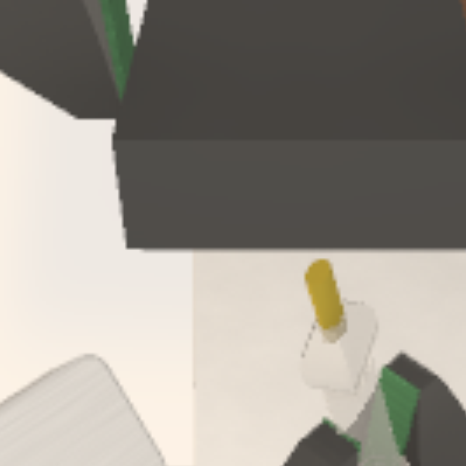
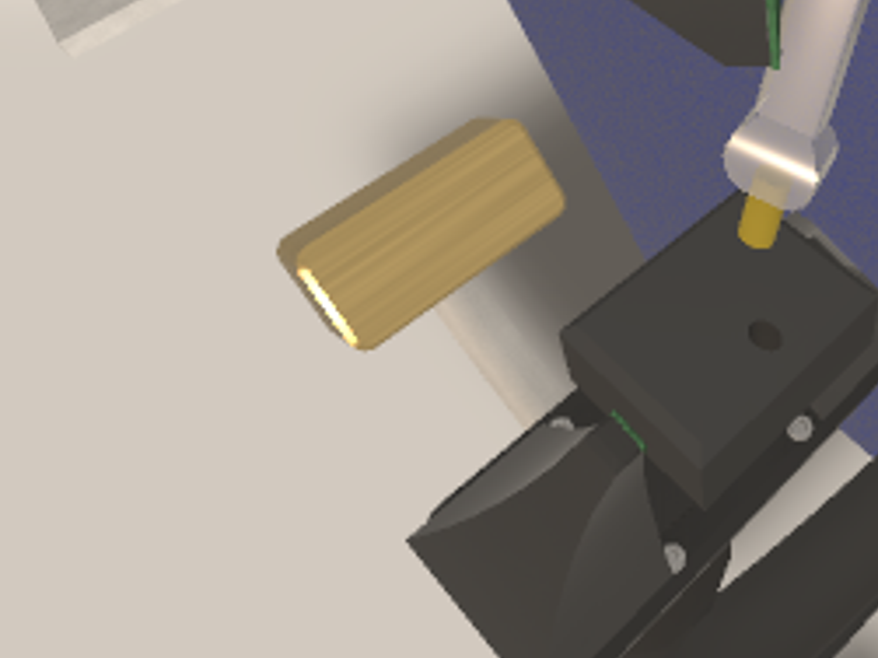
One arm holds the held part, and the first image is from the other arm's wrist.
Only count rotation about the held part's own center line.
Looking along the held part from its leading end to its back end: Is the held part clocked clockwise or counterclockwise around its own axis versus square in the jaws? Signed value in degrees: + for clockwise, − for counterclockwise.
-20

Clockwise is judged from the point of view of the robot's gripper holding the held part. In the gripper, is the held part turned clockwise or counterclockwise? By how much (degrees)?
clockwise, 20°

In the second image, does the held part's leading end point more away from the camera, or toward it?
away

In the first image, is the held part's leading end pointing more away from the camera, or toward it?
toward

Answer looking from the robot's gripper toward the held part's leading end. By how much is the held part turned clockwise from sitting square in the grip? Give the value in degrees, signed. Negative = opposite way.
20

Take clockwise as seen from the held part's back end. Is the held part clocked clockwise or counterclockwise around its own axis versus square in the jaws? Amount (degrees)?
clockwise, 20°
